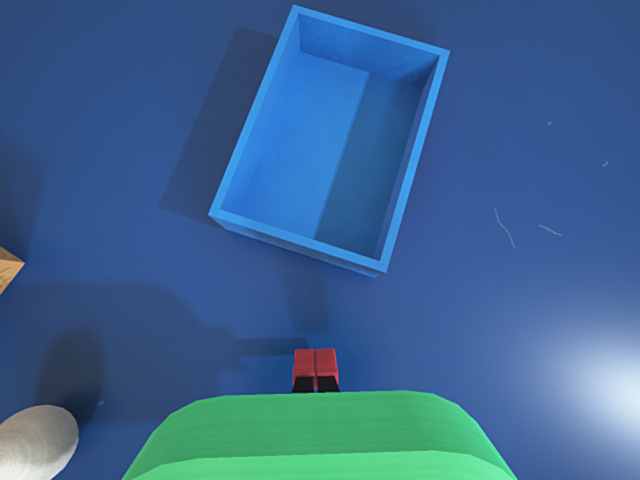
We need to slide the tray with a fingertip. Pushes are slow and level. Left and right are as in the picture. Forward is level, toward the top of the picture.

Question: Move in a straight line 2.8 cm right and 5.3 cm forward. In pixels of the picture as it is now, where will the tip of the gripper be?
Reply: (371, 245)

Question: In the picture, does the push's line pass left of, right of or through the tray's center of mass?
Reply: Right of it

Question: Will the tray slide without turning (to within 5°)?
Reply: No.
